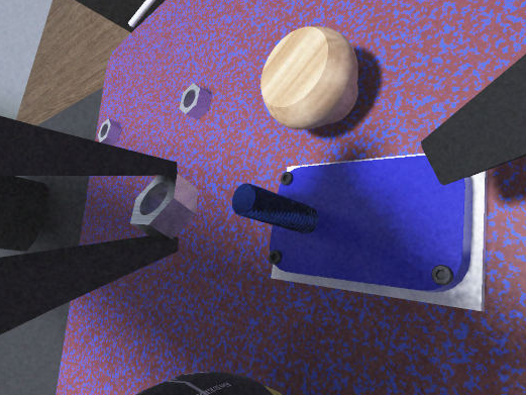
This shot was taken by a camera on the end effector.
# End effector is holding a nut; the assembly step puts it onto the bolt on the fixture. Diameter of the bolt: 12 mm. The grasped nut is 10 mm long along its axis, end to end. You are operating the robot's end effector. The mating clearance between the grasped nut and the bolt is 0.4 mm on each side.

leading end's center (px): (176, 213)
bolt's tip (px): (242, 198)
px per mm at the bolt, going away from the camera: 1.9
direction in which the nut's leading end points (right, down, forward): [0.55, 0.55, 0.62]
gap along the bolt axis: 15.3 mm
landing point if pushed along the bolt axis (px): (211, 222)
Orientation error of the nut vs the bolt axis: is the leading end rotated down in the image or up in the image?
down
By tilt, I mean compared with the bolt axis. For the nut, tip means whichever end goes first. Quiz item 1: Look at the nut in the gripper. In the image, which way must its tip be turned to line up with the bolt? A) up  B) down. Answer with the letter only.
A
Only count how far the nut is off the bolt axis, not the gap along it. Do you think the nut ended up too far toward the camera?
No
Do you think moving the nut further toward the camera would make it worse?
No
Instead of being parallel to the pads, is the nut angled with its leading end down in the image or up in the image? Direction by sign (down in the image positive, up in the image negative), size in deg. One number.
34.4
